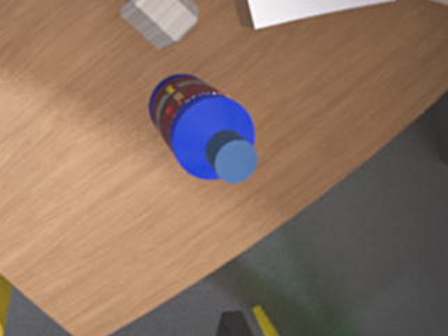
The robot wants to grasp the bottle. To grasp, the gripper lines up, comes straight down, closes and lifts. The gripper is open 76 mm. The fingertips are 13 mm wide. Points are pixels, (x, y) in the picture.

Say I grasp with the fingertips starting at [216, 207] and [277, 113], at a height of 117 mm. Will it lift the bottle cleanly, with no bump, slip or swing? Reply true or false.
false
